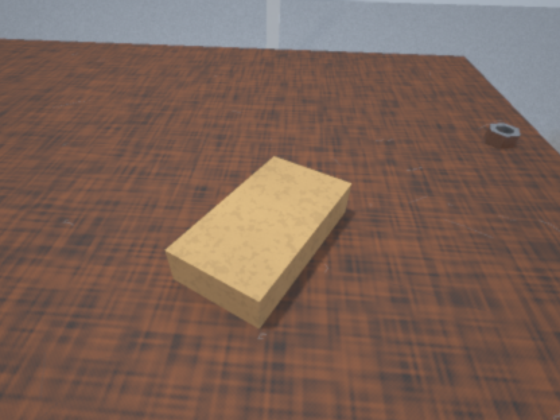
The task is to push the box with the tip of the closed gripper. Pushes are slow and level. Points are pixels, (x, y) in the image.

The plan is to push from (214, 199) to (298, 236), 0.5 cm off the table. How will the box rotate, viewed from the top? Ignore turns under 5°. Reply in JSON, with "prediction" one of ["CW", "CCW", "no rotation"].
{"prediction": "CW"}
